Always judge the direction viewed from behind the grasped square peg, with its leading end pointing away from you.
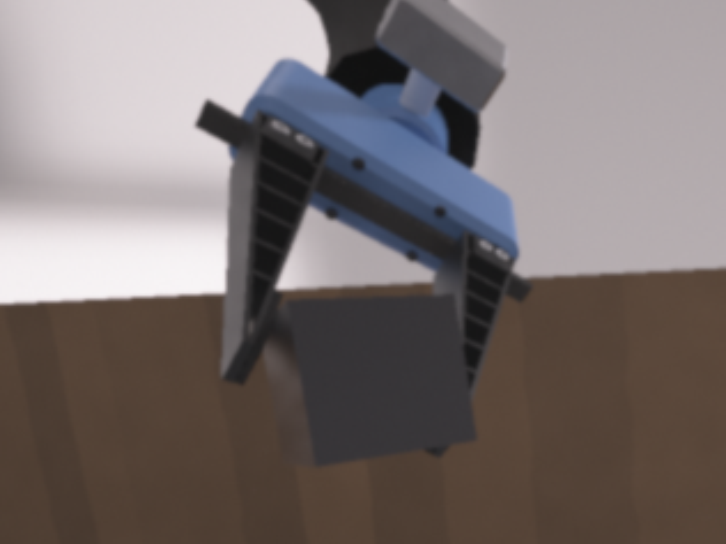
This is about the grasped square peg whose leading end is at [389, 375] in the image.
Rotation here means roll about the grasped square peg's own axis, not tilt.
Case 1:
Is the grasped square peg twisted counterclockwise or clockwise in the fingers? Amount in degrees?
clockwise, 30°
